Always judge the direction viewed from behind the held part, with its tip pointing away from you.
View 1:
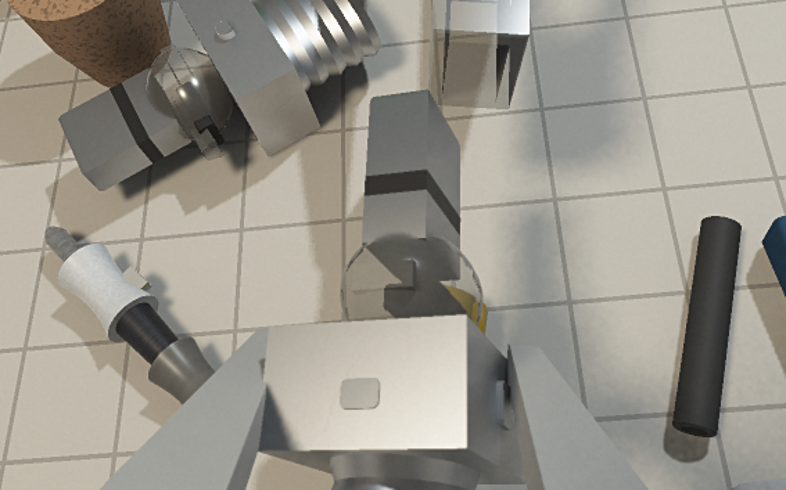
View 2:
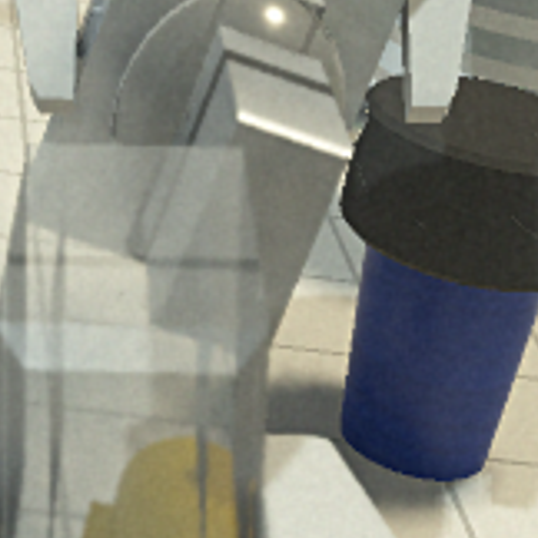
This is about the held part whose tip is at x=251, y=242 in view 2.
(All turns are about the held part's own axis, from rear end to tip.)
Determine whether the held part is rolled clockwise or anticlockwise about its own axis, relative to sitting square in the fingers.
Anticlockwise
